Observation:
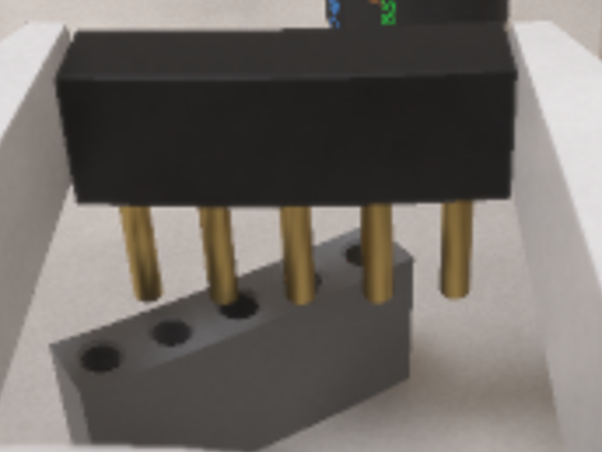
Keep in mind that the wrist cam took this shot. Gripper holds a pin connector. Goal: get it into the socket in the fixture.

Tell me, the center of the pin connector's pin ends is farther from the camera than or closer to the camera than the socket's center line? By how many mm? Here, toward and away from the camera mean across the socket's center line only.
Closer, 1 mm

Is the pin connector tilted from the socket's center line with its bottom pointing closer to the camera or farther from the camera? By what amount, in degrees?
Farther, 1°

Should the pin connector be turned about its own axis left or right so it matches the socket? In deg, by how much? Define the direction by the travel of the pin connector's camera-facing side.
Right, 34°

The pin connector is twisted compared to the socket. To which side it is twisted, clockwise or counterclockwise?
Clockwise

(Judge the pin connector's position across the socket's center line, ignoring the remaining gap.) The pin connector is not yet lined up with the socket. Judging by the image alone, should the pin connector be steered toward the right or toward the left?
Toward the left

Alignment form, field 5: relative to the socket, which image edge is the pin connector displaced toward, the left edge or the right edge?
Right edge

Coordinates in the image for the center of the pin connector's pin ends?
(300, 294)

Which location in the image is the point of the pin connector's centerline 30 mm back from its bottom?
(284, 51)

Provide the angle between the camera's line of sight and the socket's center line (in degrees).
48°

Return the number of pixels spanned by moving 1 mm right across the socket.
9.5

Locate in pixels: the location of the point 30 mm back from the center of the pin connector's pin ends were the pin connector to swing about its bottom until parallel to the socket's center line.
(292, 48)

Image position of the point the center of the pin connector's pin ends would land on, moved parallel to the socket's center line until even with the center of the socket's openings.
(301, 308)
